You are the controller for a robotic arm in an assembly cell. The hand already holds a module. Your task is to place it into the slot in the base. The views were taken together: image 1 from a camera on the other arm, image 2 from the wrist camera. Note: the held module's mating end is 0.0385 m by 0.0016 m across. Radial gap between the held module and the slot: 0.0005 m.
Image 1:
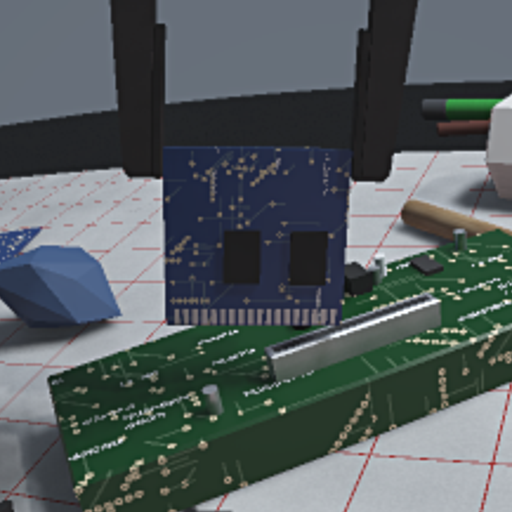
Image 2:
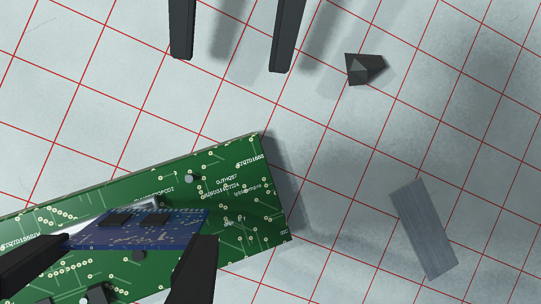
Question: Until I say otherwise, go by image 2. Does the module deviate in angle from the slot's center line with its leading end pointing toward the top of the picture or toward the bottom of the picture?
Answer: up
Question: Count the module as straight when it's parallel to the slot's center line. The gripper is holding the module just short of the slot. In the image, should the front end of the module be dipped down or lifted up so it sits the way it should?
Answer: down
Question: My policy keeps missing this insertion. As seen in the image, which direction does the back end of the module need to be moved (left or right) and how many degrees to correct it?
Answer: Right, 12 degrees
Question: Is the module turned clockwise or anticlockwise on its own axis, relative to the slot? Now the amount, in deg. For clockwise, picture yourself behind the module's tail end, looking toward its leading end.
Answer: 18° clockwise
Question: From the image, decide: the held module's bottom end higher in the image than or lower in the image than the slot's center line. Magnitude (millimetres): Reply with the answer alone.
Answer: 5.0 mm higher
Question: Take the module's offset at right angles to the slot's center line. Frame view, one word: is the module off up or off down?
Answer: up
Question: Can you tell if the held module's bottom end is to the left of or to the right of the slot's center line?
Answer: right
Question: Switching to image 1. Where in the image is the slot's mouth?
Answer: [353, 322]
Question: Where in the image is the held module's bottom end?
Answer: [253, 324]
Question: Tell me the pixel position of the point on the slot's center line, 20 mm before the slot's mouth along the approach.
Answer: [341, 242]
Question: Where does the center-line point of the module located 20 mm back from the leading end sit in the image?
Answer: [255, 237]
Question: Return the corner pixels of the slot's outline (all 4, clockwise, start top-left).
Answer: [271, 347], [425, 295], [431, 299], [275, 352]
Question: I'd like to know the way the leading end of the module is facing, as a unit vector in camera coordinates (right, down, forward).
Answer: [-0.07, 0.90, 0.43]
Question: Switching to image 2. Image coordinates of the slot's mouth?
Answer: [103, 221]
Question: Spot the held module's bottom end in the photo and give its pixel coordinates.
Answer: [160, 210]
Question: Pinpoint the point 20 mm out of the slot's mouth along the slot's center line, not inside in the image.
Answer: [93, 235]
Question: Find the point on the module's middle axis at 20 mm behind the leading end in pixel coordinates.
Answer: [144, 226]
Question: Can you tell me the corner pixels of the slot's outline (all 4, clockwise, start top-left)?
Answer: [51, 236], [151, 201], [154, 207], [54, 243]
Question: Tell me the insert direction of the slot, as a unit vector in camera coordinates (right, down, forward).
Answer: [-0.20, -0.08, 0.98]
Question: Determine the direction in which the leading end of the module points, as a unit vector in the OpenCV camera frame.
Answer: [0.00, -0.14, 0.99]
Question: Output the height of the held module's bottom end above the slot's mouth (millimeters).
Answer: 6.7
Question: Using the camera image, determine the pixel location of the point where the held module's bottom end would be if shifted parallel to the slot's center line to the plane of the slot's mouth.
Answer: [160, 206]
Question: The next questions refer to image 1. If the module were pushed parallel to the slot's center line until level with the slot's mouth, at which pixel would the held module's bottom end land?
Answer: [259, 350]
